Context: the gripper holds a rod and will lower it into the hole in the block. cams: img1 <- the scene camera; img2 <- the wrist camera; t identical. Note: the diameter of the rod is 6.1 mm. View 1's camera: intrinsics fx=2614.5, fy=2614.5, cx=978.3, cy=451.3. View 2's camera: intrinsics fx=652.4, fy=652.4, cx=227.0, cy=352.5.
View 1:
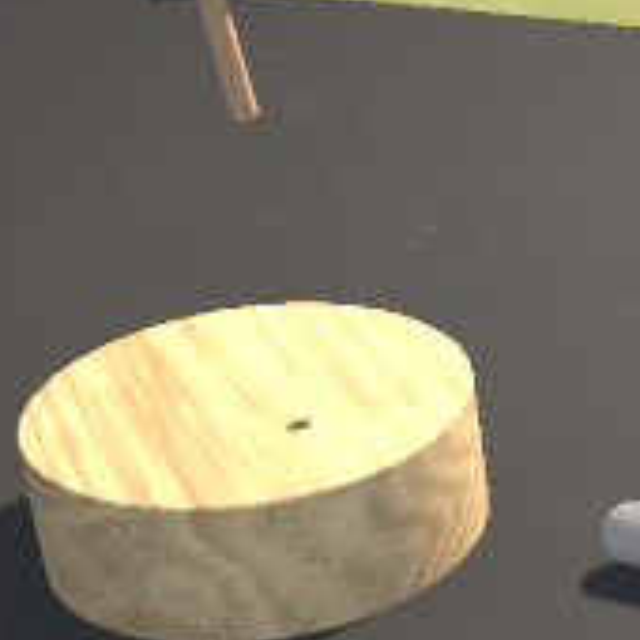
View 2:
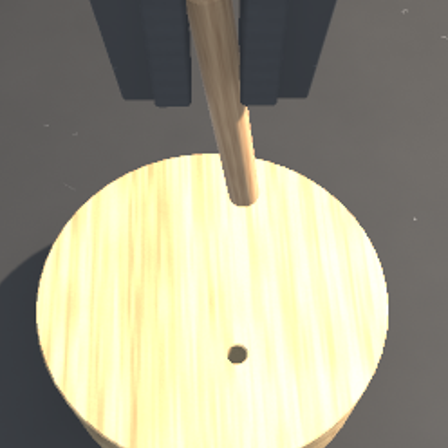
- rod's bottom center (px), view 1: (246, 116)
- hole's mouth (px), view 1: (296, 424)
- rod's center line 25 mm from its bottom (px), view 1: (218, 23)
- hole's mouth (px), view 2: (236, 353)
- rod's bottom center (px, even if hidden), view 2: (244, 194)
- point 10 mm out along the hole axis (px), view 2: (237, 341)
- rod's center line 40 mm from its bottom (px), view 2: (216, 45)
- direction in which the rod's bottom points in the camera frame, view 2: [0.12, 0.29, 0.95]
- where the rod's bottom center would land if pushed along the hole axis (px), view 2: (236, 353)
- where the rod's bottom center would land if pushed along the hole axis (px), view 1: (296, 424)

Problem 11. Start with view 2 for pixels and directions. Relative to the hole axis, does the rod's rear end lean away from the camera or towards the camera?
towards

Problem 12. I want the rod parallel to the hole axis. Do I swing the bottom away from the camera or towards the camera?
towards

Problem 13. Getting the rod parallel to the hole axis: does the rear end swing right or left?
right

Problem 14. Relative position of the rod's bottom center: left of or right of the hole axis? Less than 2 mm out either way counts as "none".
none
